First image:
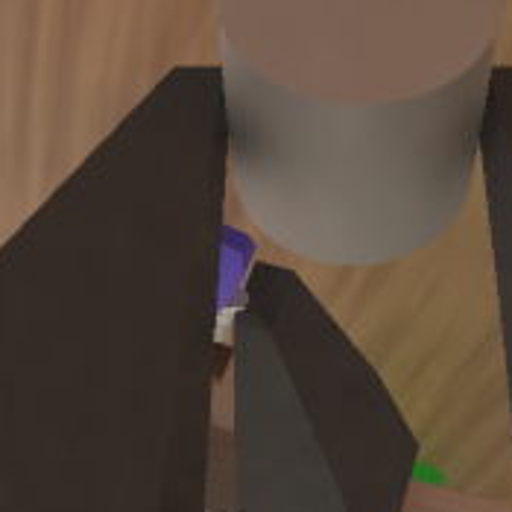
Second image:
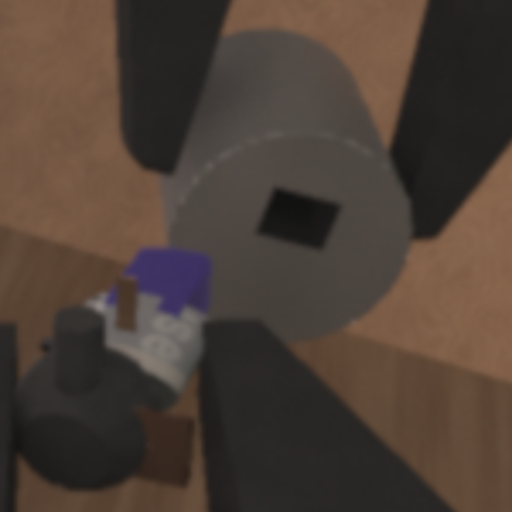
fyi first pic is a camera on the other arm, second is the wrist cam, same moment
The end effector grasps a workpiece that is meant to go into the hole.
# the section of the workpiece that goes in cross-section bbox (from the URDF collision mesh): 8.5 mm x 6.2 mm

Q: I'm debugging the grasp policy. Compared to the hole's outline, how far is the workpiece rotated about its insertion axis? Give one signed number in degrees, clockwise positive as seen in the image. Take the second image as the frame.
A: -17°
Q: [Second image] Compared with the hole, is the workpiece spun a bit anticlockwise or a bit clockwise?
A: anticlockwise
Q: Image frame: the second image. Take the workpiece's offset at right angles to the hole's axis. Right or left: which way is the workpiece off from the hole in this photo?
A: It's off to the left.
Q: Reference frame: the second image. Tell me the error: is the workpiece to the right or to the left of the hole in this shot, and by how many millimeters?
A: To the left, 15.1 millimeters
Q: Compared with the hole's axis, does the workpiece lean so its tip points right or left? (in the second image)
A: right
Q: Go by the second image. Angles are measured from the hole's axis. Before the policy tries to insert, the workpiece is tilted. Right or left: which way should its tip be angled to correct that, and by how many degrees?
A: Left, 19 degrees
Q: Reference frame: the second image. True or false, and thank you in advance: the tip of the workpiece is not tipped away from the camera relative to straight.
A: False
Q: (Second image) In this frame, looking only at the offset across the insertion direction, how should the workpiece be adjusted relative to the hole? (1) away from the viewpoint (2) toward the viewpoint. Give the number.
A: 1
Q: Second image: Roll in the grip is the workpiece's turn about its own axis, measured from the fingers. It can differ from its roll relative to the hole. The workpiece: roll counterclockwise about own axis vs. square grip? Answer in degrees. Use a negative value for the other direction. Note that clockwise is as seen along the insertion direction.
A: -1
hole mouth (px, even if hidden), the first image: (349, 185)
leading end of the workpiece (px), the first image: (232, 237)
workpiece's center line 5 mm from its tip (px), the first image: (222, 253)
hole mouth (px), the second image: (298, 219)
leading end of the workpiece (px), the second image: (184, 262)
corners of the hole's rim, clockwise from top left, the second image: (274, 186), (342, 204), (322, 251), (254, 233)
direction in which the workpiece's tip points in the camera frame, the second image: [0.36, -0.42, 0.83]
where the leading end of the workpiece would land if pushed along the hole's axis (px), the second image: (174, 197)
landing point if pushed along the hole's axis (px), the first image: (226, 176)
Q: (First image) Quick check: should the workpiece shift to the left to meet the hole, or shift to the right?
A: It should shift to the right.
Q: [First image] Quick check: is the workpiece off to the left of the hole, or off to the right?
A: It's off to the left.
